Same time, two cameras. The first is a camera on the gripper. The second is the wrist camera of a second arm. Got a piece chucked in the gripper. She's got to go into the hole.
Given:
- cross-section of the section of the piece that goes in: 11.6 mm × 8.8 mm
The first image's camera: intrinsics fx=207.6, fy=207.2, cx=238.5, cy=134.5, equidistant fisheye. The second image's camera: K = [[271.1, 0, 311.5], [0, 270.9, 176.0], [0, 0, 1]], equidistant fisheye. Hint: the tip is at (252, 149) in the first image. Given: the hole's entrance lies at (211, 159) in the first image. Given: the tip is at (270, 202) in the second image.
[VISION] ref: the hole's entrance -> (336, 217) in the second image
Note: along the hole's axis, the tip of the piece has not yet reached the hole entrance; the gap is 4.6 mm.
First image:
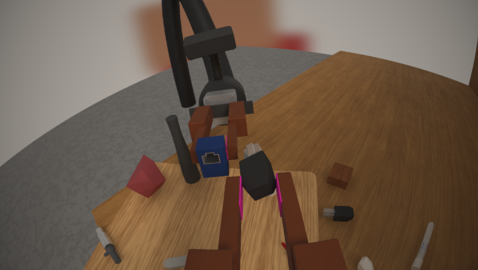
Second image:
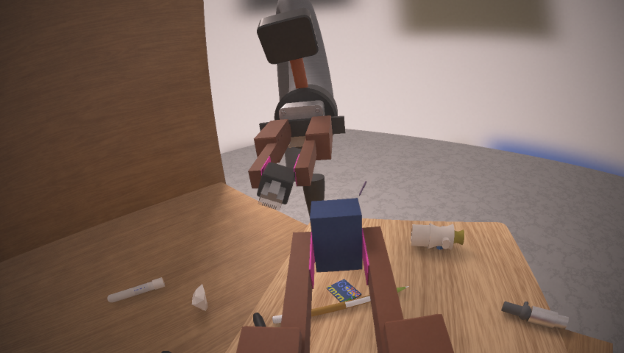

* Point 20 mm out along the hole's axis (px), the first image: (209, 176)
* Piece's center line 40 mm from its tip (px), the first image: (260, 189)
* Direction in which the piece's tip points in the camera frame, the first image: [-0.06, -0.53, 0.84]
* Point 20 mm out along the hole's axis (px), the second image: (335, 199)
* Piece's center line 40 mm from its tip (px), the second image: (280, 173)
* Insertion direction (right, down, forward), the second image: [-0.04, 0.37, -0.93]
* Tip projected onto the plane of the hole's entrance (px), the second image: (268, 206)
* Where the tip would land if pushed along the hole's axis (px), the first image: (251, 145)

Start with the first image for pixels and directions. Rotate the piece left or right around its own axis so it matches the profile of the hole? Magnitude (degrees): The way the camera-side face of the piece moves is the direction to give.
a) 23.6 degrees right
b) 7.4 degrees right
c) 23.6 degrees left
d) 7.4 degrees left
a

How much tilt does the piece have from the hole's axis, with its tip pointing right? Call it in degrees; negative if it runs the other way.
-1.7

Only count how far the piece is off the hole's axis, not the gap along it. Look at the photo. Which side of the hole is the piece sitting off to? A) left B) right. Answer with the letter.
B

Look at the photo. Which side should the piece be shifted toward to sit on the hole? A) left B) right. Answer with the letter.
A

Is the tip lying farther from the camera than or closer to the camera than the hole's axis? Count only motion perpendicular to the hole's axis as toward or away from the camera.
Closer

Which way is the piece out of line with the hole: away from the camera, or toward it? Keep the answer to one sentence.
It is out of line toward the camera.

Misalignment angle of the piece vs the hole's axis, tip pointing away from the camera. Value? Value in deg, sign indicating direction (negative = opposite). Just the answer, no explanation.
-0.1
